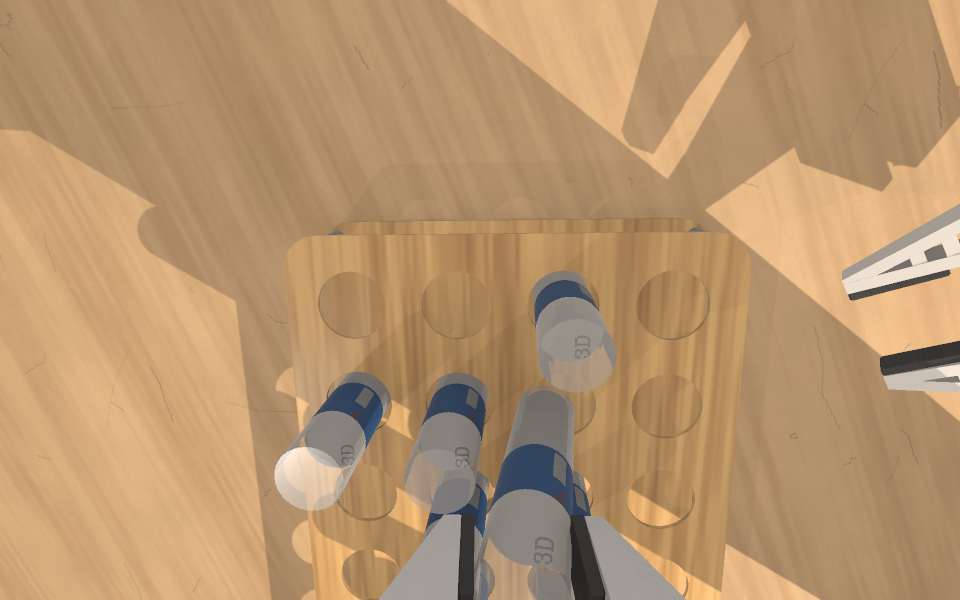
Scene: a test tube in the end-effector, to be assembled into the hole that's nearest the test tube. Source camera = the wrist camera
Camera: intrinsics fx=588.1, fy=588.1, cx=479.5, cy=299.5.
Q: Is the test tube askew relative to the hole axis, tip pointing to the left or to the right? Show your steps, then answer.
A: Tip at [545, 410]
50 mm back along its center line: [532, 503]
If it were straight, that would be at [555, 511]
The difference has a component of 21.2 px to the left
At about 4.81 px/mm, that's 21.2 / 4.81 = 4.4 mm
Its tail end leans asin(4.4 / 50) = 5° that way, so its tip points to the right
Answer: Right
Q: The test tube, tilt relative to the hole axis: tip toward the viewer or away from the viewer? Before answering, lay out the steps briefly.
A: Tip at [545, 410]
50 mm back along its center line: [532, 503]
If it were straight, that would be at [555, 511]
The difference has a component of 9.6 px toward the viewer
At about 4.27 px/mm, that's 9.6 / 4.27 = 2.2 mm
Its tail end leans asin(2.2 / 50) = 3° that way, so its tip points away from the viewer
Answer: Away
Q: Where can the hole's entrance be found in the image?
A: [561, 405]
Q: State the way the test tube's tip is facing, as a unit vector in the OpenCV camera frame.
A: [0.16, -0.20, 0.97]
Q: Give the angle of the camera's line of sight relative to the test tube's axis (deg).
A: 23°
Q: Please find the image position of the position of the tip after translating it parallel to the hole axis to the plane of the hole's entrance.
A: [545, 406]
